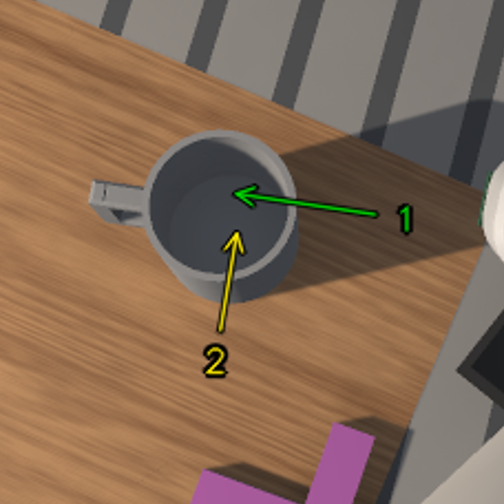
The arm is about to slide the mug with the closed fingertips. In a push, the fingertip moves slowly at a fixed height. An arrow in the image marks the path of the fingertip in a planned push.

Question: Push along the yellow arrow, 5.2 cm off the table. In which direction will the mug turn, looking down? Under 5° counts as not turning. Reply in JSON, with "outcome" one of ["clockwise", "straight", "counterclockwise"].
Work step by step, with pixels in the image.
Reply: The push goes from (220, 330) to (236, 233).
In the image, it goes mostly up.
The center of mass is at (214, 222). Projected to the push's height, it's at (211, 214).
The push's line passes right of the center of mass.
Pushing up, right of the center of mass, turns it counterclockwise.
Answer: {"outcome": "counterclockwise"}
